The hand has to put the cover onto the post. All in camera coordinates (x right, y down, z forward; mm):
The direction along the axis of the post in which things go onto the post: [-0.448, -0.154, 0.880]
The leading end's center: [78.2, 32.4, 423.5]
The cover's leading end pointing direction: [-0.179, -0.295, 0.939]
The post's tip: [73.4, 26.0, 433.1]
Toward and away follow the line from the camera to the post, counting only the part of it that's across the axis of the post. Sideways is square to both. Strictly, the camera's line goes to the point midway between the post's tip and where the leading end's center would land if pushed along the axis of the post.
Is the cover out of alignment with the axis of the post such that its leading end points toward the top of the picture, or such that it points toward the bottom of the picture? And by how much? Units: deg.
up, 13°

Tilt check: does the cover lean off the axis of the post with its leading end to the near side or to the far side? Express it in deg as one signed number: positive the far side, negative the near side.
12

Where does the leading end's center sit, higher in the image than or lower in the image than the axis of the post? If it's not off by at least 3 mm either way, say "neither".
lower
